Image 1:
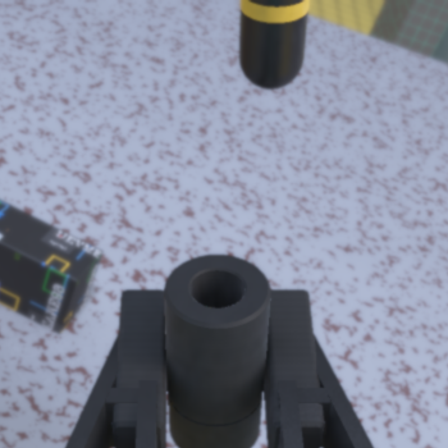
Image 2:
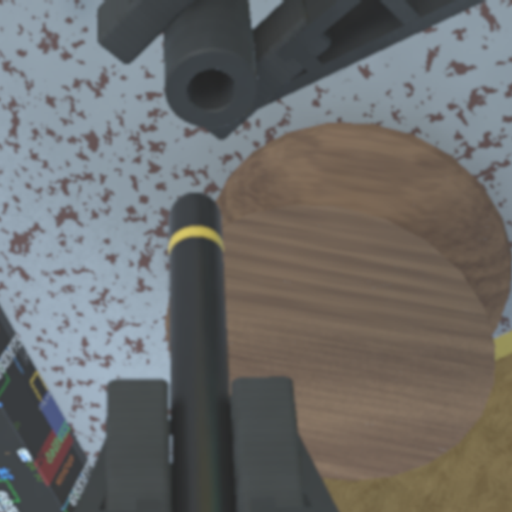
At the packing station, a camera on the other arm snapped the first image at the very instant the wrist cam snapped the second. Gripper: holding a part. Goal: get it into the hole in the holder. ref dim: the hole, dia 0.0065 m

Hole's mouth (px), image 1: (217, 287)
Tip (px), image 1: (269, 84)
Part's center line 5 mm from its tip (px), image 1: (272, 37)
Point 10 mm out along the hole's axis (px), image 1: (218, 221)
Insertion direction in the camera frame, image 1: [0.01, 0.70, 0.72]
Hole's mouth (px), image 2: (211, 90)
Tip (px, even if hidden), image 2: (194, 201)
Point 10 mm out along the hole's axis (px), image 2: (214, 136)
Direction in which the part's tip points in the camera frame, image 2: [-0.02, -0.76, 0.64]
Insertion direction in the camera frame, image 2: [-0.03, -0.76, 0.65]
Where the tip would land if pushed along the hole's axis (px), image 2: (188, 68)
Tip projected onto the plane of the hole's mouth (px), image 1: (256, 289)
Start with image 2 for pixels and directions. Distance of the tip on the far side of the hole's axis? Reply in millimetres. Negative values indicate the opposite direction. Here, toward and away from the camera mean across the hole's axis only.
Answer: -3.7
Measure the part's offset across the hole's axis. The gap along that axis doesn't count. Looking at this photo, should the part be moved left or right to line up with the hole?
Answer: It should be moved right.
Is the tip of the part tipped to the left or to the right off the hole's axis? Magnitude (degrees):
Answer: 0°
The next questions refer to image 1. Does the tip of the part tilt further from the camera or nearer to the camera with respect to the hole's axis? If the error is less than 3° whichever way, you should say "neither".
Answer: neither
